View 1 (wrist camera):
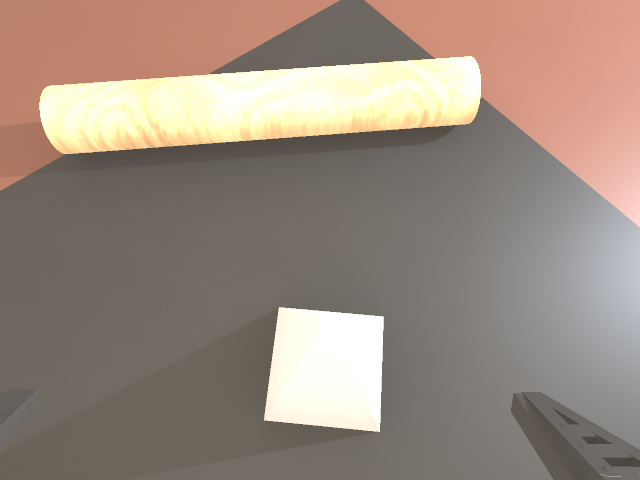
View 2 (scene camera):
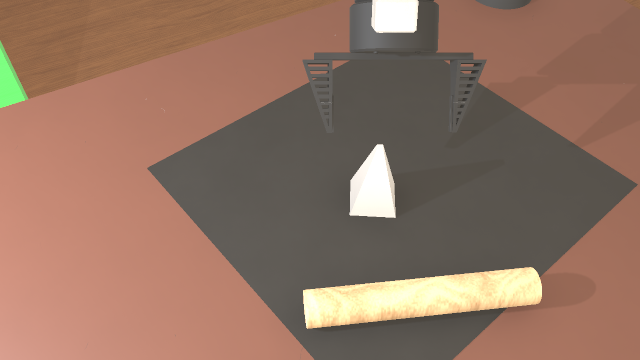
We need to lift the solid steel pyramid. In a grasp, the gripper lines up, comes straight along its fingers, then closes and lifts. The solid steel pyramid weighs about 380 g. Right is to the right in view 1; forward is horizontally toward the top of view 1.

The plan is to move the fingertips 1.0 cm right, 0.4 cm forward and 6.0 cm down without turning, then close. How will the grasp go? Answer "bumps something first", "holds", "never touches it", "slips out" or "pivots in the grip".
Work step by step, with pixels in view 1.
Open fingertips: (177, 397) and (468, 399)
Their height above the table: 1.2 cm
Way in: clear.
The fingers overlap it by 1.0 cm from their tips.
Width at the pads: 3.6 cm
Once gripped, the pads press on it about 15° from head-on.
Weight: about 380 g
Center of mass: (327, 358)
The pads can hold that.
Answer: holds

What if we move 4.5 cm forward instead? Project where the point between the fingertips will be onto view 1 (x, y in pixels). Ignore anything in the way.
(282, 214)

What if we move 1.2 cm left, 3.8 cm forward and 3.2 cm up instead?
(199, 168)
